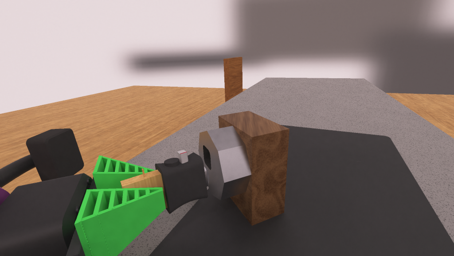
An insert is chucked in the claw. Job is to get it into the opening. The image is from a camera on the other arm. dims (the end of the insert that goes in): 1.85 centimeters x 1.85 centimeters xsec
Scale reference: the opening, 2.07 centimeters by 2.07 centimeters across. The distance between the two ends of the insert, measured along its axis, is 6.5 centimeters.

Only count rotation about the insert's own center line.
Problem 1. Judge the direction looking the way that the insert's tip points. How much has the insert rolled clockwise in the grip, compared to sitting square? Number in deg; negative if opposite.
-6.4

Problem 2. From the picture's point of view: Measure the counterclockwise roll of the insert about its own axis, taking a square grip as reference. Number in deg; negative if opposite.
6.4

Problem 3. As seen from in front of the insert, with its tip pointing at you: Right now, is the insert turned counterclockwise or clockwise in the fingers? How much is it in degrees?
Clockwise, 6.4°

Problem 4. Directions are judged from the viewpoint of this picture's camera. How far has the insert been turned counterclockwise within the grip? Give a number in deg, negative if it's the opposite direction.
6.4
